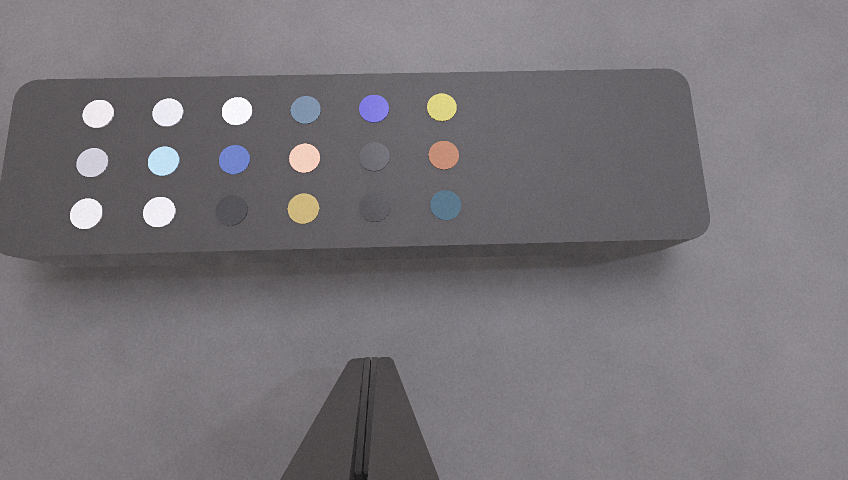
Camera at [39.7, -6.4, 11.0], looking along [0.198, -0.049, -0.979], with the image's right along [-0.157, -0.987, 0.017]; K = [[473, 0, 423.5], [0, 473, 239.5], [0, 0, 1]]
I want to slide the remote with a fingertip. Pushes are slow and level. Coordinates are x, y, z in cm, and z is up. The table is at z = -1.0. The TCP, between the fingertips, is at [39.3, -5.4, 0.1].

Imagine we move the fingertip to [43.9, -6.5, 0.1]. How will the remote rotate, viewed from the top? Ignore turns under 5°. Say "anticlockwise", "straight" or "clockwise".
anticlockwise
